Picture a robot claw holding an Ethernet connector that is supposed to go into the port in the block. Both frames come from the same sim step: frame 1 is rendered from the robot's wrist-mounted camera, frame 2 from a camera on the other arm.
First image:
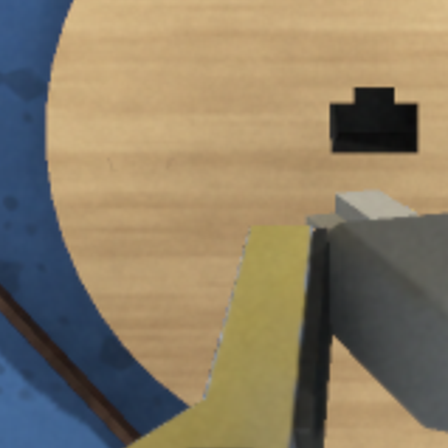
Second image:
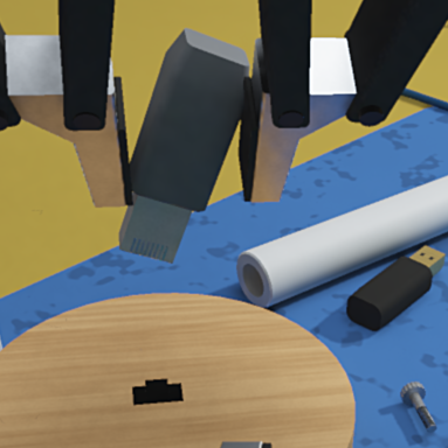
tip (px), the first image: (356, 239)
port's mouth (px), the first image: (374, 128)
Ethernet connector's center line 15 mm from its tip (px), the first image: (401, 273)
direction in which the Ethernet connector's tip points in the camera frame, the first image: [-0.35, -0.20, 0.91]
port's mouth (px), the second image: (157, 393)
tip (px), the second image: (145, 249)
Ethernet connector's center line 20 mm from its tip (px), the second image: (173, 170)
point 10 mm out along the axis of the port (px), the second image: (154, 363)
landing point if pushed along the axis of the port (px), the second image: (158, 402)
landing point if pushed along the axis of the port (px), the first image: (375, 153)
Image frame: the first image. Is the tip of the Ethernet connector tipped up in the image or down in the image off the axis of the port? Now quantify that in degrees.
1.1° down
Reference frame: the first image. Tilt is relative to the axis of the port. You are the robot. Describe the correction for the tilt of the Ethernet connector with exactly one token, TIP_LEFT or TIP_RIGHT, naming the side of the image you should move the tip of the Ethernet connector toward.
TIP_RIGHT
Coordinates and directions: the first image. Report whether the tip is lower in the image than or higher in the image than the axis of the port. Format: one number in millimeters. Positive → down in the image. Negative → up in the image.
4
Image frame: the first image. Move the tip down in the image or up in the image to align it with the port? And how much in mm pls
4 mm up
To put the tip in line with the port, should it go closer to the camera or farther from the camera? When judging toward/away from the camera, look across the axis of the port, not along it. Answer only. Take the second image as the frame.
farther
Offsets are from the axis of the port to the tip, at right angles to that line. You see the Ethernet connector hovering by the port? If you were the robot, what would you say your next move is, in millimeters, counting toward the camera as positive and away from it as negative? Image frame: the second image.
-4 mm
